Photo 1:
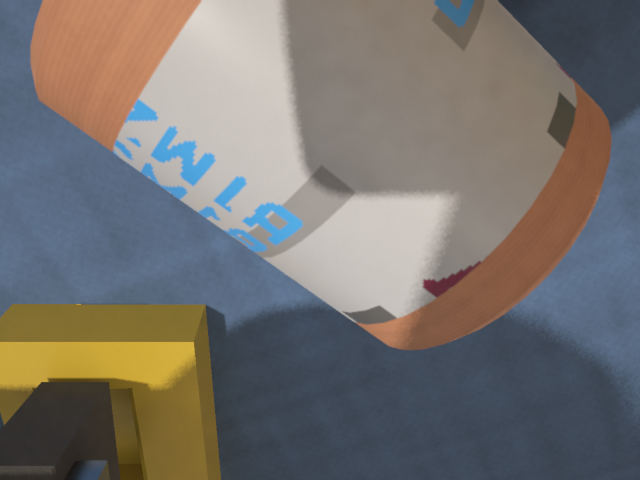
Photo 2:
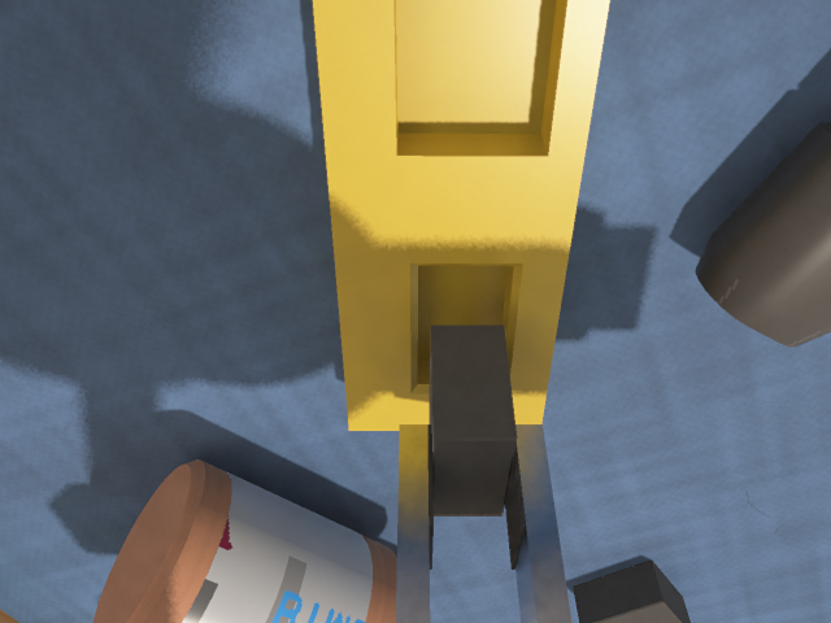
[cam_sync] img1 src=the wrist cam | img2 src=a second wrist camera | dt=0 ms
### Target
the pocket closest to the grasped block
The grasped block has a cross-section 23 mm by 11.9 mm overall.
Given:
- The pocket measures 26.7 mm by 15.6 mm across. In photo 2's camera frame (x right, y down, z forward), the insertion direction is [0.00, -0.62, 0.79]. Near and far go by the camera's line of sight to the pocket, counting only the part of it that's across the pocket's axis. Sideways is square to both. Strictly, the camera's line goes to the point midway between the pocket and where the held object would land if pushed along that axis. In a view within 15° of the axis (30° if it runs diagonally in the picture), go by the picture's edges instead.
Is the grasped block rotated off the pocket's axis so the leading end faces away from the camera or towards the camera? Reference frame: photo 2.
towards
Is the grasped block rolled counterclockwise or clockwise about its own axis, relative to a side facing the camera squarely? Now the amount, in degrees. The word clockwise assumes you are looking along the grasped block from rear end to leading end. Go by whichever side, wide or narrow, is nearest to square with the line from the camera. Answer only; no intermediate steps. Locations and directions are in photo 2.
clockwise, 5 degrees
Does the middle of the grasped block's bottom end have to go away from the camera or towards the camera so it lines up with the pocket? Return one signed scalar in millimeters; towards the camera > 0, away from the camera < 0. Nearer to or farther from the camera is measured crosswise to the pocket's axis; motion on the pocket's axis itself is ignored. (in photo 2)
+6
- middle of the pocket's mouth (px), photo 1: (95, 446)
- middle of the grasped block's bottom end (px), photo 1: (83, 435)
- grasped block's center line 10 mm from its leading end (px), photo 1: (60, 473)
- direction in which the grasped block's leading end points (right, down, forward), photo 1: [-0.02, -0.30, 0.95]
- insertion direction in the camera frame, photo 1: [-0.02, -0.43, 0.90]
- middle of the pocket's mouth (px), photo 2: (462, 333)
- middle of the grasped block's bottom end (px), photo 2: (463, 368)
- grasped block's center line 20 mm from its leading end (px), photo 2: (469, 468)
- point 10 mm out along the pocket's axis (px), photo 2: (465, 373)
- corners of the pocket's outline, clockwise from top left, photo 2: (417, 269), (514, 270), (502, 389), (417, 388)
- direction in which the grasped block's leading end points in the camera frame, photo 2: [0.00, -0.72, 0.69]
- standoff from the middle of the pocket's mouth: 3 mm
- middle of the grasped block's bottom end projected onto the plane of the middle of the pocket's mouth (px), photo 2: (463, 357)
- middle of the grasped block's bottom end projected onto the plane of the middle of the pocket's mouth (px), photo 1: (88, 424)
